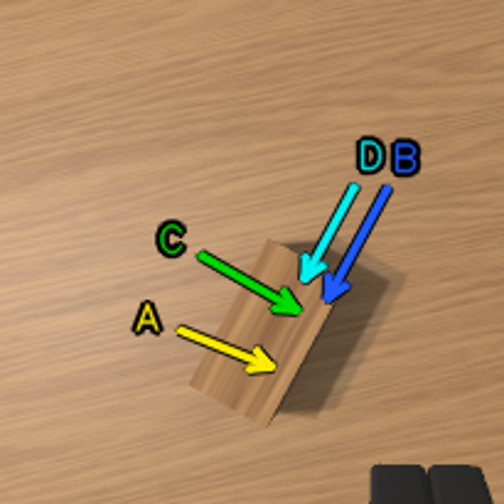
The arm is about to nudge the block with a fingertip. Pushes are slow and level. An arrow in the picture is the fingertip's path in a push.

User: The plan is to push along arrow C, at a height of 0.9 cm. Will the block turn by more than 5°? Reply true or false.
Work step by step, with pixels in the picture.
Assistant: The push goes from (201, 255) to (296, 309).
In the picture, it goes mostly right.
The center of mass is at (273, 330).
The push's line passes above the center of mass.
Pushing right, above the center of mass, turns it clockwise.
Answer: true
